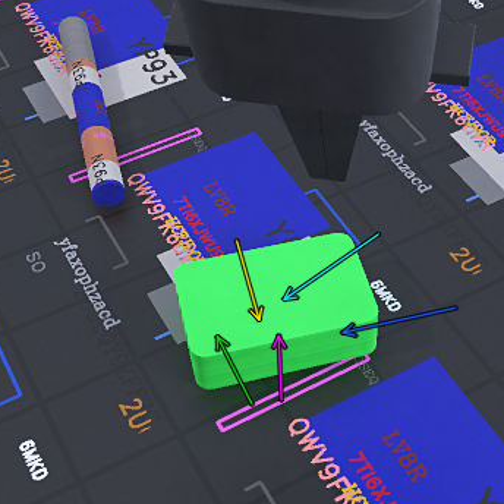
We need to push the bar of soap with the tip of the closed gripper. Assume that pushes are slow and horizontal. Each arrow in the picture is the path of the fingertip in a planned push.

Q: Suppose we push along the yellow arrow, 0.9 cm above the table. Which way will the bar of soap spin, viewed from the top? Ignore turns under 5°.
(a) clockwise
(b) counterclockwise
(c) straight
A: b
